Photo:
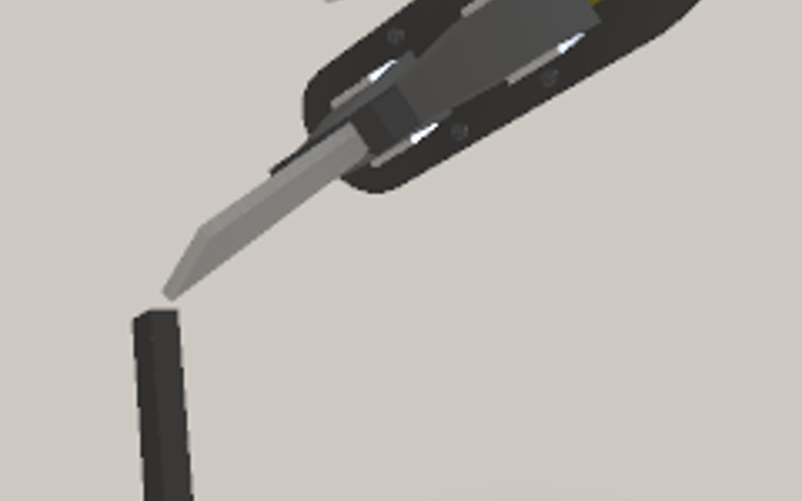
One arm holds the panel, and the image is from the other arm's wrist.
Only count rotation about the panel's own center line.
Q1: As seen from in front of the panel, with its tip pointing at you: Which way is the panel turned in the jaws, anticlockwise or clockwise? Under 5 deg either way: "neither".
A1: anticlockwise
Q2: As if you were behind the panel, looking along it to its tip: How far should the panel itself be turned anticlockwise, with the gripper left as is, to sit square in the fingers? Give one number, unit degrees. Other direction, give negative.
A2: +18
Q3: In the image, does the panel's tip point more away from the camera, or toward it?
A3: toward
